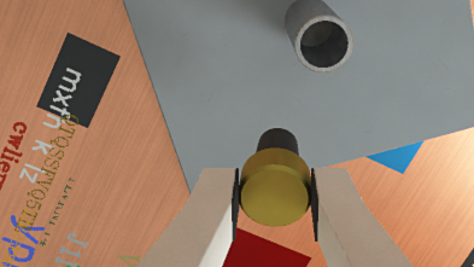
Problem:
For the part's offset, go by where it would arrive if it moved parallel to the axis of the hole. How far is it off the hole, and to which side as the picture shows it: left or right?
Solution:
25 mm to the left

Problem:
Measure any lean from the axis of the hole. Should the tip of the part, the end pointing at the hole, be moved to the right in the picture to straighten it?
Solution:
No

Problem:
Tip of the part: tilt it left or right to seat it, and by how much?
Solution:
Left by 8°

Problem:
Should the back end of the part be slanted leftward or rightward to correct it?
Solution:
It should be slanted rightward.

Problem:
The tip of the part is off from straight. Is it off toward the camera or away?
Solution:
toward

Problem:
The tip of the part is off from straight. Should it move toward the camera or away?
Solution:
away

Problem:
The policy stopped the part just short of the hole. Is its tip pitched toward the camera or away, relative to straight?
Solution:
Its tip is pitched toward the camera.

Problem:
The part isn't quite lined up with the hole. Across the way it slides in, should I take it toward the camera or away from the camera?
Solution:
toward

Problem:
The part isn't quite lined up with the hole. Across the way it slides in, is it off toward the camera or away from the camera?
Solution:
away
